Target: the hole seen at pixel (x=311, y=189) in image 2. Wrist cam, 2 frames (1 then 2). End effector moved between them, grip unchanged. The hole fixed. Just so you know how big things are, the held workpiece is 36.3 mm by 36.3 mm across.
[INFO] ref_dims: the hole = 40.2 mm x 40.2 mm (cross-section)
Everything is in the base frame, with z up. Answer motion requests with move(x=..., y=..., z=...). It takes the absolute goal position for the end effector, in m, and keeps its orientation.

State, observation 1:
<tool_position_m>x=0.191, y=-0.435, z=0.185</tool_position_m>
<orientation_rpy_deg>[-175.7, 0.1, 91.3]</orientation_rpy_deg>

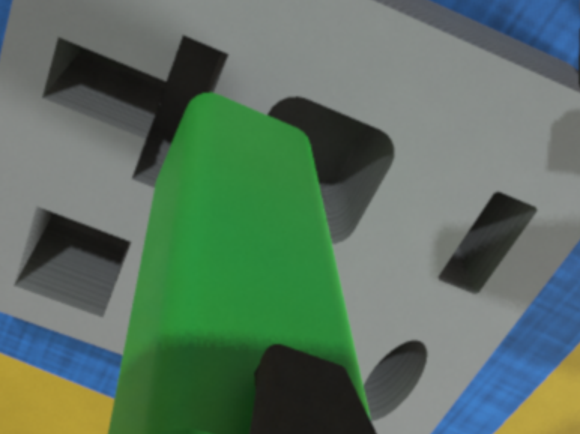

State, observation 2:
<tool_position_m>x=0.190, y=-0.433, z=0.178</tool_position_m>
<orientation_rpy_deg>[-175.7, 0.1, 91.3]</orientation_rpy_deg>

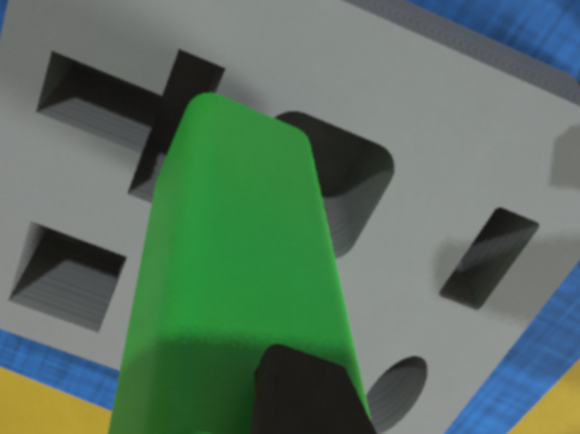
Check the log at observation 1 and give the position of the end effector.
x=0.191, y=-0.435, z=0.185
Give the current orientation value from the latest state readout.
[-175.7, 0.1, 91.3]
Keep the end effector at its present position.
move(x=0.190, y=-0.433, z=0.178)
